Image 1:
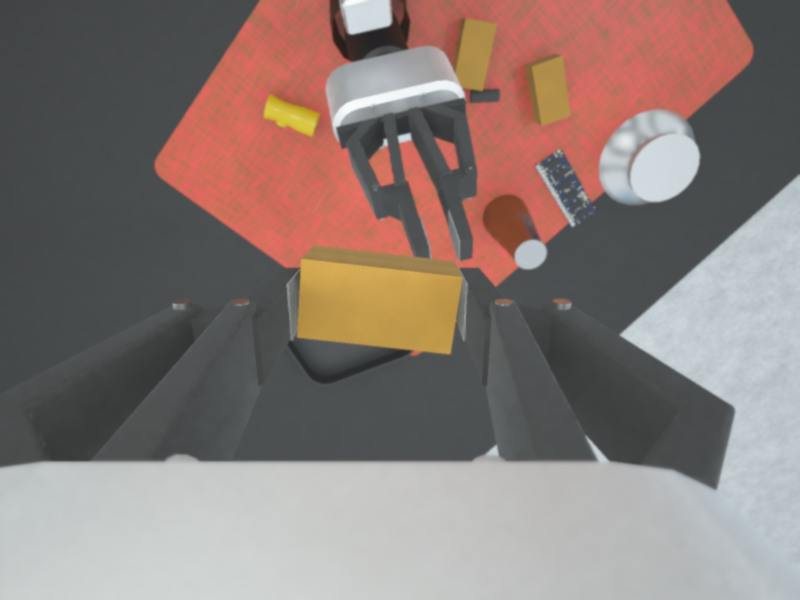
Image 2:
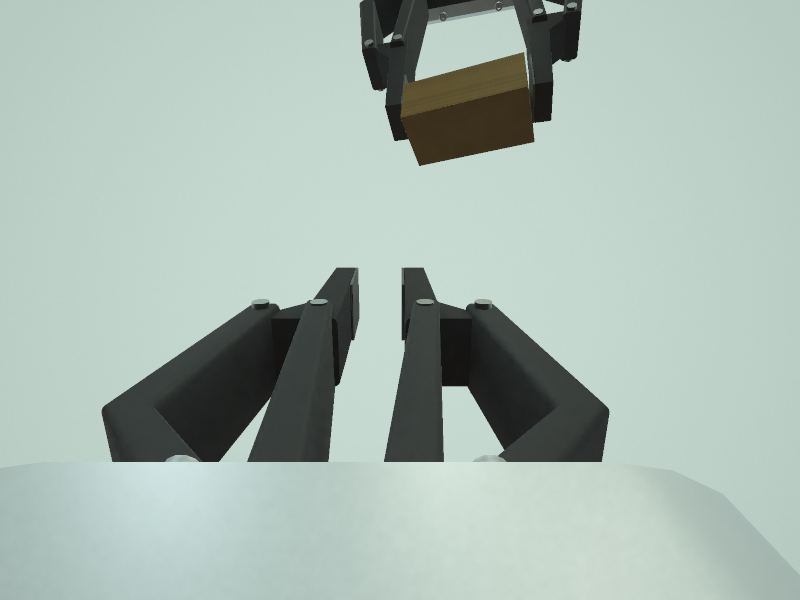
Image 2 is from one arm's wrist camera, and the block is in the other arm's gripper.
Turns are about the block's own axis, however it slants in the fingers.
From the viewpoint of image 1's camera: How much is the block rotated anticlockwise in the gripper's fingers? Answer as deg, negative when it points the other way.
-6.6
